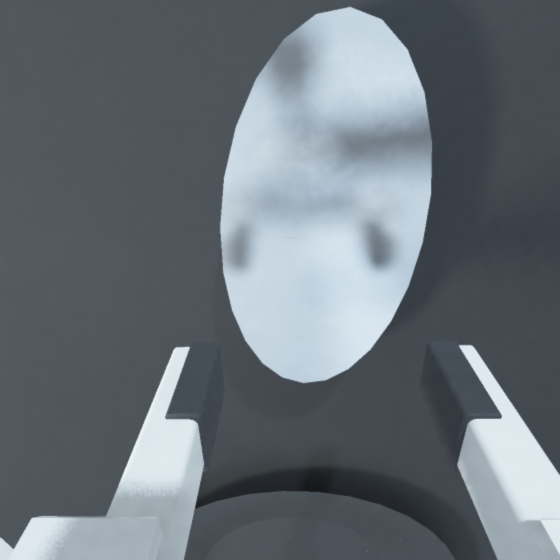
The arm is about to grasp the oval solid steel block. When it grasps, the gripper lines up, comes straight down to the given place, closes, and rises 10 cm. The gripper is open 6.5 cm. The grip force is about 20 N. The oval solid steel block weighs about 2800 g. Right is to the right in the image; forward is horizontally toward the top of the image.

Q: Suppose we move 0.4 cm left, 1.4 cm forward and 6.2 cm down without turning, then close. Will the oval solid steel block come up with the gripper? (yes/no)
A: no

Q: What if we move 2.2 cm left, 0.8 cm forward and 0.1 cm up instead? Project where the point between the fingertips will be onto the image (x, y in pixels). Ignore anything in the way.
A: (253, 349)

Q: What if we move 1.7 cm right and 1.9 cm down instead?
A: (363, 334)

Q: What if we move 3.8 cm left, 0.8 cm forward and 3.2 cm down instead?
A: (218, 297)

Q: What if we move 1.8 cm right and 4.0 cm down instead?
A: (359, 306)
